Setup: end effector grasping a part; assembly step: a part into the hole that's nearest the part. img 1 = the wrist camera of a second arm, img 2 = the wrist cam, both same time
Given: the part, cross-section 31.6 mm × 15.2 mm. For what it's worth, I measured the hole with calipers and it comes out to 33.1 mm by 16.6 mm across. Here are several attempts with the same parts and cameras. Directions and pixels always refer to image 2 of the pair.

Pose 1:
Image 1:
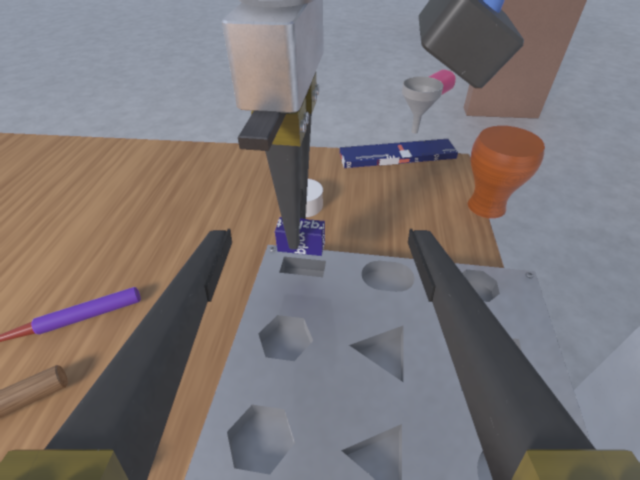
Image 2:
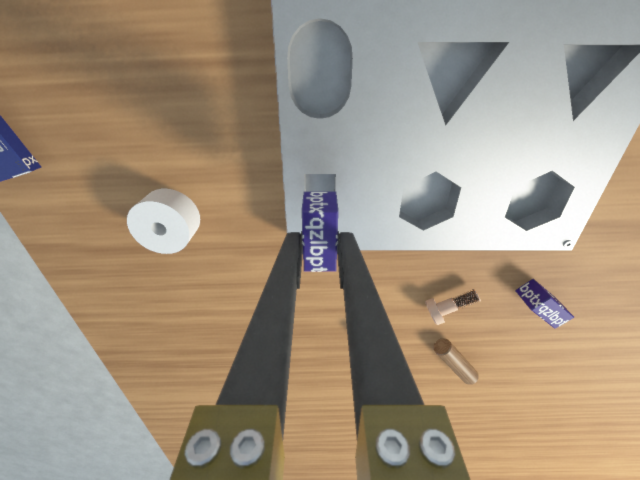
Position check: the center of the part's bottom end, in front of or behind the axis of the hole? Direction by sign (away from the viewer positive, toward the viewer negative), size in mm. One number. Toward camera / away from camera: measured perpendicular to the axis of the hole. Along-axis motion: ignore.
0
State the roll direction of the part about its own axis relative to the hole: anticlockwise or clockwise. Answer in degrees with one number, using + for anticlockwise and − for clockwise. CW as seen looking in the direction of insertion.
0
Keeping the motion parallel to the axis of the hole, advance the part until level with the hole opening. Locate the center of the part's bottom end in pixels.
[319, 202]

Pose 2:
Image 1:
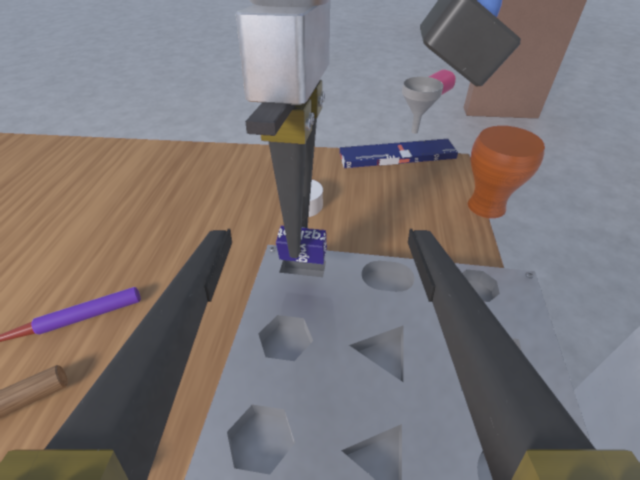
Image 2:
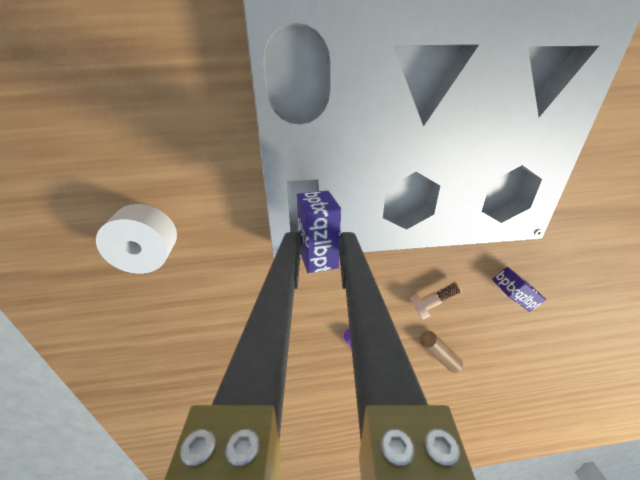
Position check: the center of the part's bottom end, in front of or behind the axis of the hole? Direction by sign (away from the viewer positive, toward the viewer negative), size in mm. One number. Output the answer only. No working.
-1
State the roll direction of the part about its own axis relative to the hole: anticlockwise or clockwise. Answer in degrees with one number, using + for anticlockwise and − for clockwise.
-1
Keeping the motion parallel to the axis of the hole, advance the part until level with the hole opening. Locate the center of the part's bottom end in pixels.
[309, 205]

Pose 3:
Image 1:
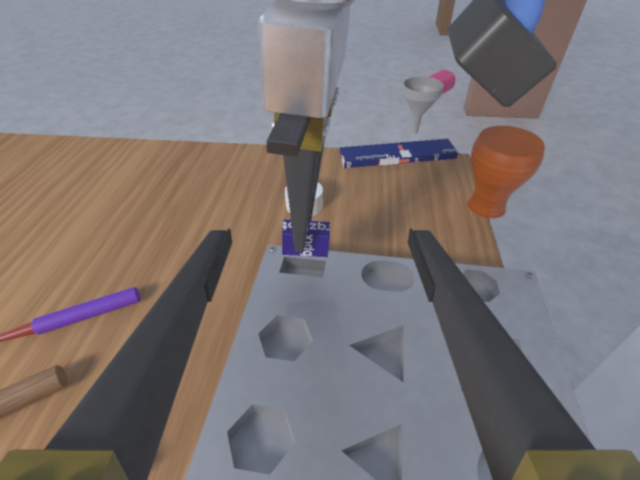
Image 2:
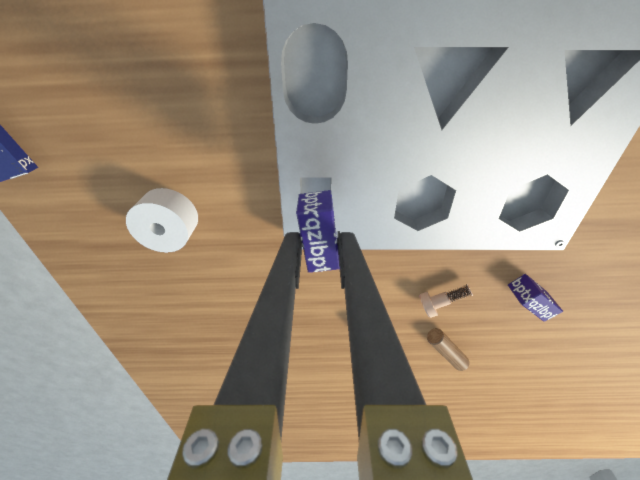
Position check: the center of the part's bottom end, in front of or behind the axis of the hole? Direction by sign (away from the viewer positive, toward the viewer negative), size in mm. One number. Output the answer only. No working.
-3
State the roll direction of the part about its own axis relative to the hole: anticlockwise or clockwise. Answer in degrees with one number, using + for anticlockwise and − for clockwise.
8
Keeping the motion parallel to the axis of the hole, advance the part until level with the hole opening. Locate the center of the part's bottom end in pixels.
[319, 199]

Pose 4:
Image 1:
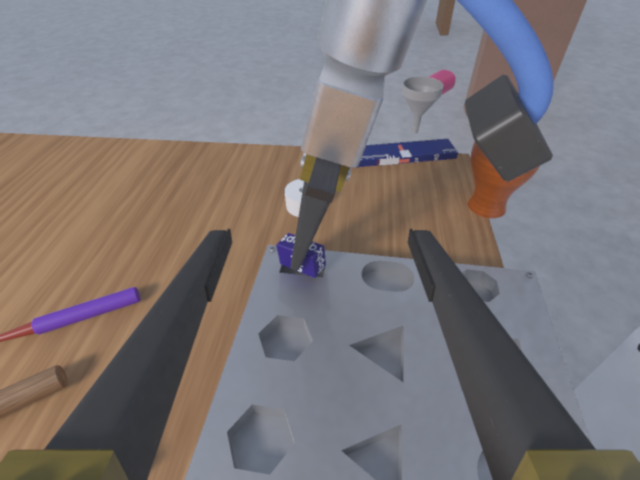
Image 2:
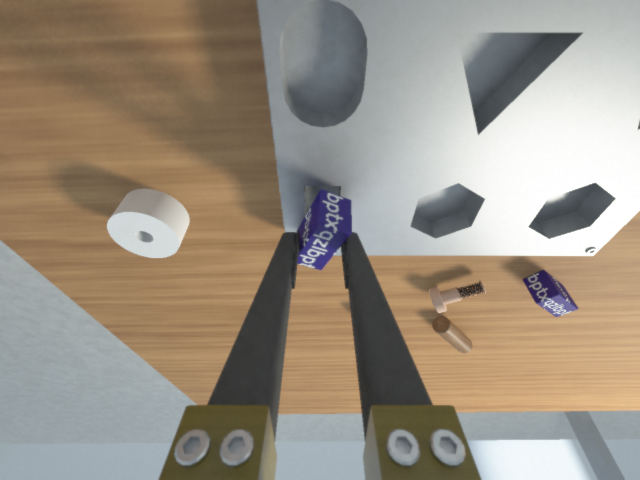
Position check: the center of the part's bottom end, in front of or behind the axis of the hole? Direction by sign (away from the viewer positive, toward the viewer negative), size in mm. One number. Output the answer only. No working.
0
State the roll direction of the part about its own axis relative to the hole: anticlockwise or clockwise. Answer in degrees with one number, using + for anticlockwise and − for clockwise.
-23
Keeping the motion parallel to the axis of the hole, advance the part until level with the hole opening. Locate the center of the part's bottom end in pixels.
[322, 213]
